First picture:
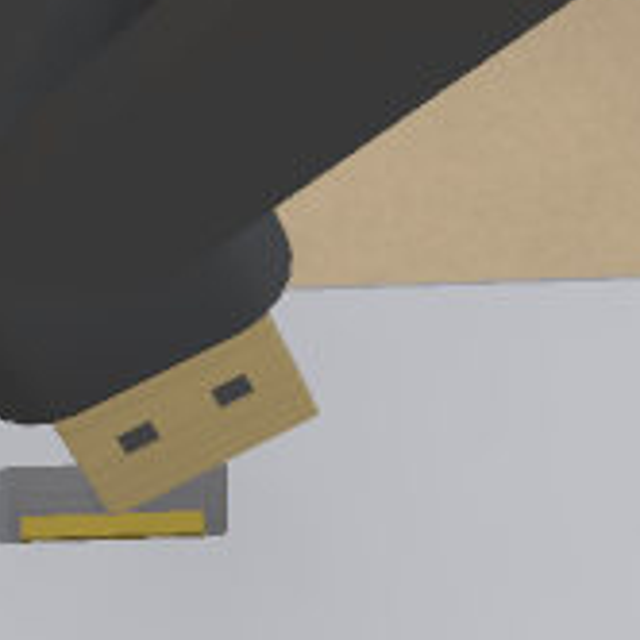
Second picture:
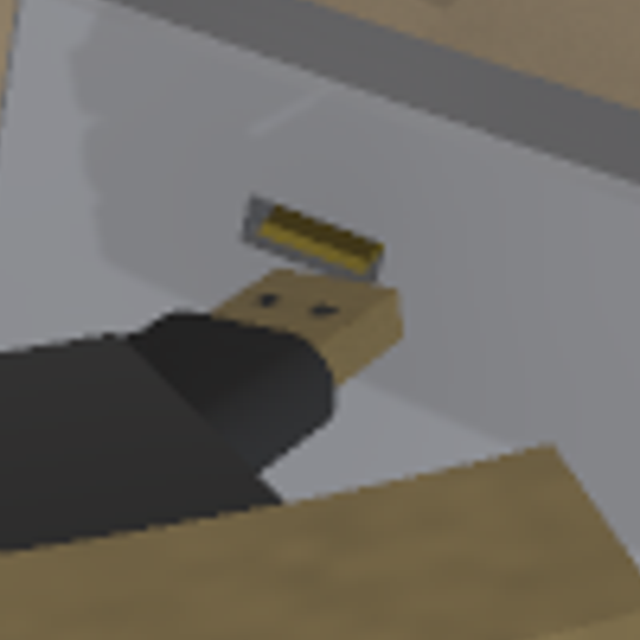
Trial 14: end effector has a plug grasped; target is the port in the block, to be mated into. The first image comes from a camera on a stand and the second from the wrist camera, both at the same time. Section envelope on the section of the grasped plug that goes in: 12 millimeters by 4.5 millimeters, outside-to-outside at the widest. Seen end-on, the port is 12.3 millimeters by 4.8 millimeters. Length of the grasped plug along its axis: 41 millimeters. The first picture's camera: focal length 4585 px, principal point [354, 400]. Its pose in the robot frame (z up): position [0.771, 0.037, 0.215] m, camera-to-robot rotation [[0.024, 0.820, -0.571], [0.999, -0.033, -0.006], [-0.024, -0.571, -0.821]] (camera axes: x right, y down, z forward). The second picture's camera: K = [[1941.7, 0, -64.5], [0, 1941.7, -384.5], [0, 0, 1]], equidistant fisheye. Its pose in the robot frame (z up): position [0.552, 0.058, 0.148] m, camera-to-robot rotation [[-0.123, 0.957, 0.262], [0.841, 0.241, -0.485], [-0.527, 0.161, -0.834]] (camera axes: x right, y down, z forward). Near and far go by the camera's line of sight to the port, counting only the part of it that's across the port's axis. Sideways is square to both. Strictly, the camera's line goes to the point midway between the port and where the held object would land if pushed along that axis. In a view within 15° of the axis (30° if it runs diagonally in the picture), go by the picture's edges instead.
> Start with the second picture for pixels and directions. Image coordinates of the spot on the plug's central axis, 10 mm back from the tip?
[263, 355]

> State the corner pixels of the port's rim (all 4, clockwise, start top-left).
[250, 193], [386, 244], [373, 292], [238, 241]

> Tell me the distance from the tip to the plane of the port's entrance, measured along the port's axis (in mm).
6

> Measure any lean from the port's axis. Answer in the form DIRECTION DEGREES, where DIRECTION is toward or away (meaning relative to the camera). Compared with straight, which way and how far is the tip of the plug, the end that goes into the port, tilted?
toward 8

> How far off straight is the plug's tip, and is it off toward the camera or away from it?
8°, toward the camera

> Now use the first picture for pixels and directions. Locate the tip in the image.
[202, 436]

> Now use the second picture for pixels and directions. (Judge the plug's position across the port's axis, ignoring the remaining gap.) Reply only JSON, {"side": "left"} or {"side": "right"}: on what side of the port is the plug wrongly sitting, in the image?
{"side": "right"}

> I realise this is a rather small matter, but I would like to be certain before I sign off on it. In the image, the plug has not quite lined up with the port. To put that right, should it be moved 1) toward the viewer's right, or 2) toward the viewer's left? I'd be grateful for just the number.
2

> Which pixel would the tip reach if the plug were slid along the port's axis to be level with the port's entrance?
[367, 267]

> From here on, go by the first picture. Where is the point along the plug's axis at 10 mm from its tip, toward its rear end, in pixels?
[144, 337]

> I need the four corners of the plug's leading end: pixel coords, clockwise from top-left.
[83, 455], [290, 351], [322, 416], [112, 521]

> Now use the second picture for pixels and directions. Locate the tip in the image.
[340, 301]

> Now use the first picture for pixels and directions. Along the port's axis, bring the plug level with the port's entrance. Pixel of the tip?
[208, 502]

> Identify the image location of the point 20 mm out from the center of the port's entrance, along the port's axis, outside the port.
[83, 276]

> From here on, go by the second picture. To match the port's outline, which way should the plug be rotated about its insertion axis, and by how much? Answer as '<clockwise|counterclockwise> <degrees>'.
clockwise 20

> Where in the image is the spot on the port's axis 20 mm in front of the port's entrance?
[210, 358]

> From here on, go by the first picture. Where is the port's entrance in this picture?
[111, 501]

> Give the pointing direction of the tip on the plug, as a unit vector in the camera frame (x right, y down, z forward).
[0.26, 0.50, 0.83]

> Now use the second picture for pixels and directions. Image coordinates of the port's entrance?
[311, 243]

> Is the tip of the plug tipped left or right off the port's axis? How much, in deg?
11° right
